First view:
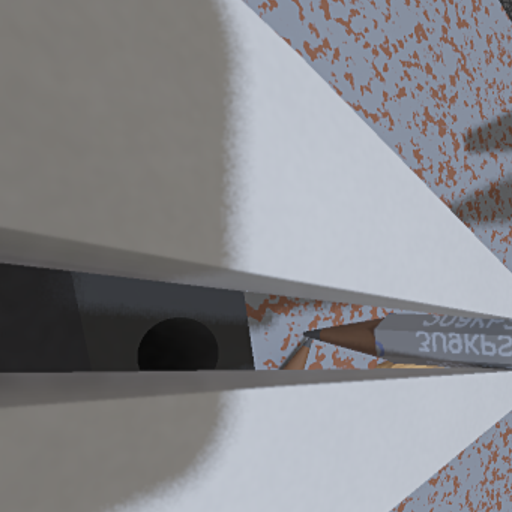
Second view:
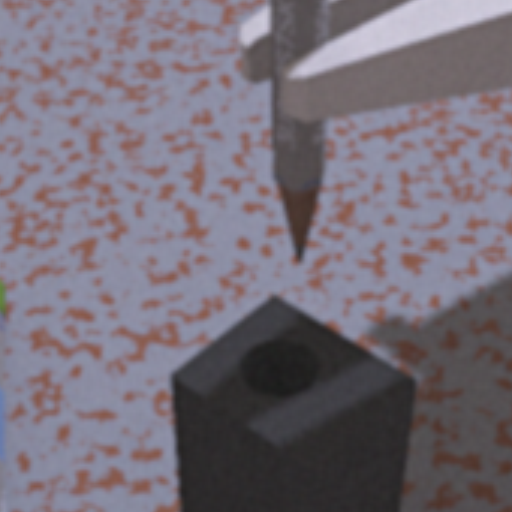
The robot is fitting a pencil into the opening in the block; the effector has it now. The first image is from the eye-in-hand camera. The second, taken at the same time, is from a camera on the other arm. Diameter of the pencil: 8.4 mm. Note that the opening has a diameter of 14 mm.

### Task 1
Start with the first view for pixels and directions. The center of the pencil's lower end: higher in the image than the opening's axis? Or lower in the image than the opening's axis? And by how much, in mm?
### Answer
5.4 mm higher

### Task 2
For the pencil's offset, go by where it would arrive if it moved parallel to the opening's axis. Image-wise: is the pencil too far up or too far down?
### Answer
Too far up

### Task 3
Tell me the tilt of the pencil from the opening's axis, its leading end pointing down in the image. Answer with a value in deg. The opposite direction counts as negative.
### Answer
1

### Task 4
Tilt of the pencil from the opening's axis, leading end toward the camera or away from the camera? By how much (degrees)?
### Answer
2° toward
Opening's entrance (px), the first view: x=180, y=354
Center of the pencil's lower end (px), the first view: x=304, y=333
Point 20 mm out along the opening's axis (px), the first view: x=261, y=361
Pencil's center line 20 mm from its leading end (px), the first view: x=404, y=339
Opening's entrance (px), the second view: x=280, y=367
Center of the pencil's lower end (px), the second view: x=299, y=261
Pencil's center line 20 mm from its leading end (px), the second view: x=299, y=160
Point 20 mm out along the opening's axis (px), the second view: x=281, y=281
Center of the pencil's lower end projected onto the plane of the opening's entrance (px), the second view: x=295, y=387
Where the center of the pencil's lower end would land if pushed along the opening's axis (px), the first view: x=186, y=326

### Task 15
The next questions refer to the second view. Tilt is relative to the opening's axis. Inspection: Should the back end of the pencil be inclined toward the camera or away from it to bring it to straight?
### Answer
The back end should be inclined 2° away from the camera.
